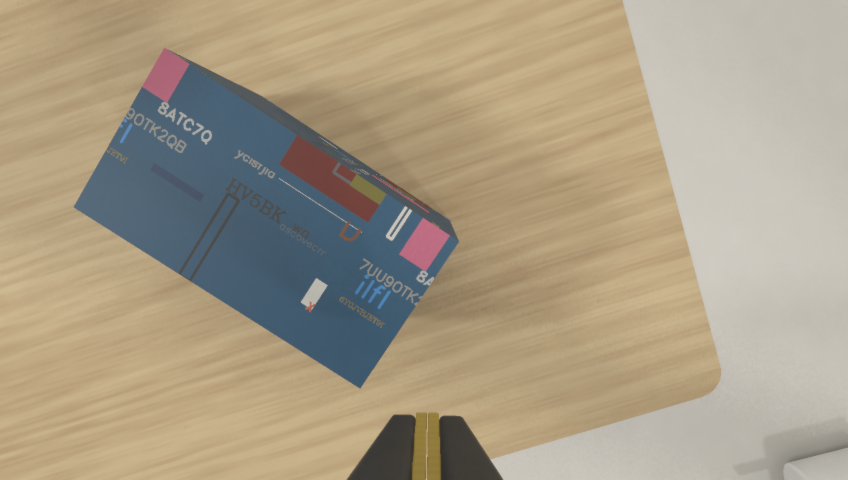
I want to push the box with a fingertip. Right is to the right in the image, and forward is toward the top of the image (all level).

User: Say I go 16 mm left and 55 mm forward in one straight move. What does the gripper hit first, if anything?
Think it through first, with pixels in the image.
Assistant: Path of the gripper's tip: (426, 451) to (335, 158)
Height above the table: 111 mm to 111 mm
Nothing is in the way.
Answer: Nothing
